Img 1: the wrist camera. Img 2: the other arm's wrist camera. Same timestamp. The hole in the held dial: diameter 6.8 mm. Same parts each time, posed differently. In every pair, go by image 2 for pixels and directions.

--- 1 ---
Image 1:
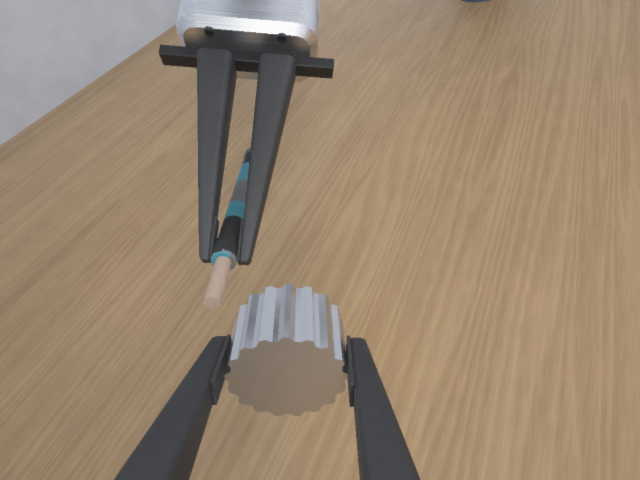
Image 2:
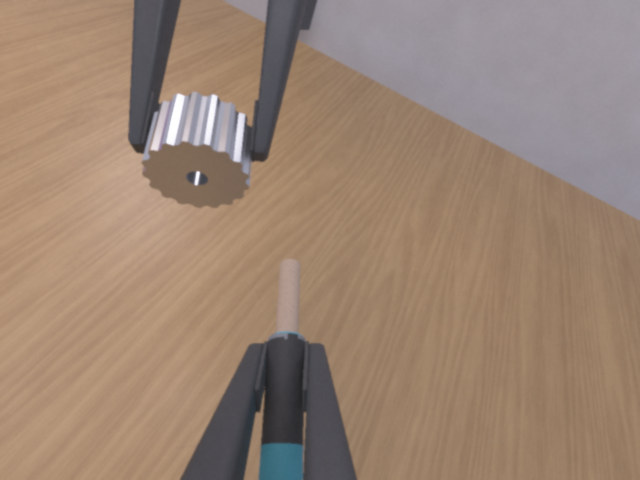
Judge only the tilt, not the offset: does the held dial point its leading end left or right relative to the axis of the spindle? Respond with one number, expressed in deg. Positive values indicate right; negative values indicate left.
2
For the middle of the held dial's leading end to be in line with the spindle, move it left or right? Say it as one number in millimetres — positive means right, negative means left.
32

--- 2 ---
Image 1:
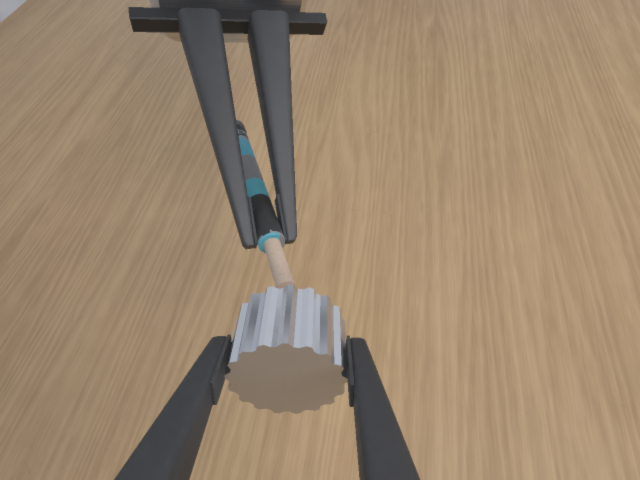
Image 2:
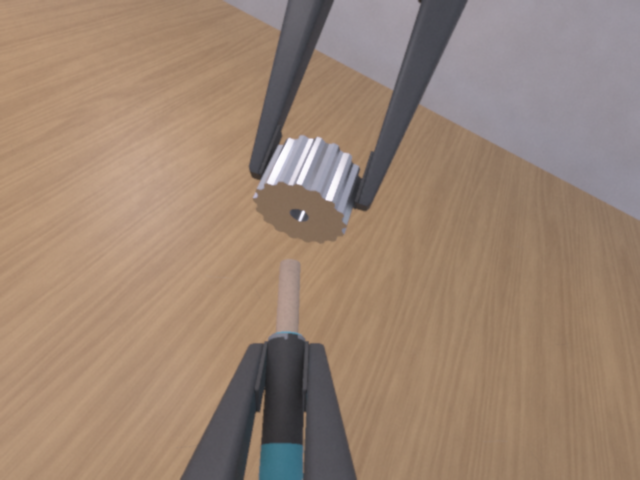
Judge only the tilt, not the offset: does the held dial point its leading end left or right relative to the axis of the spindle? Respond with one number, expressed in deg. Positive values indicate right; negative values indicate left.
-17
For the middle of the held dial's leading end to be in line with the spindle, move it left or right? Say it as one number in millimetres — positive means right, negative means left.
-2

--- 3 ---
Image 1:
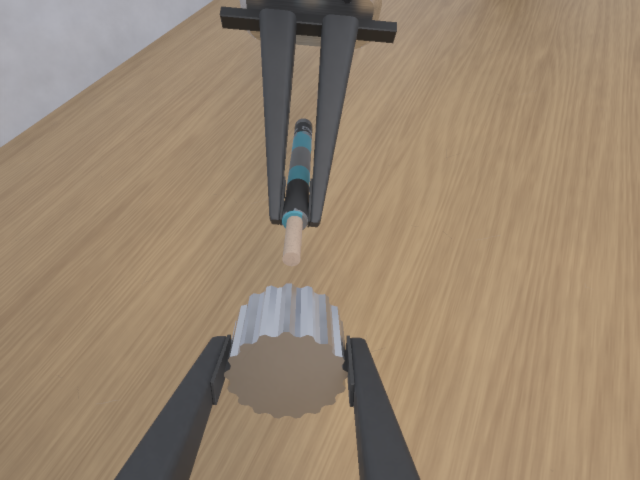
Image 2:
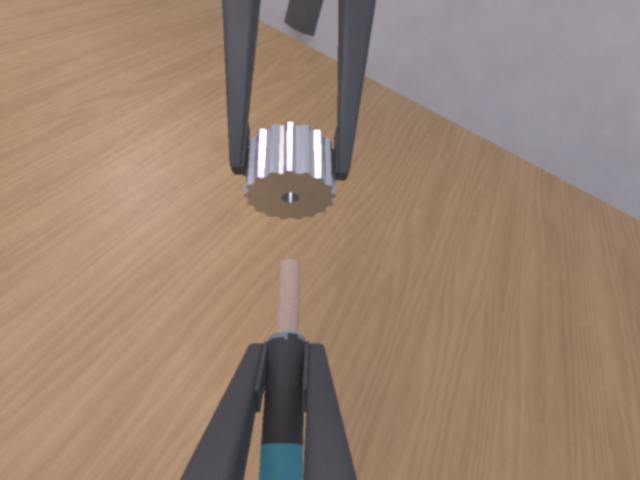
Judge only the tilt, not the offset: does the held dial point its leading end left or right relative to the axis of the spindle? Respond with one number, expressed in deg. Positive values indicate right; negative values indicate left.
2
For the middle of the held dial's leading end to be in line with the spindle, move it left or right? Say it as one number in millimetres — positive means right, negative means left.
1
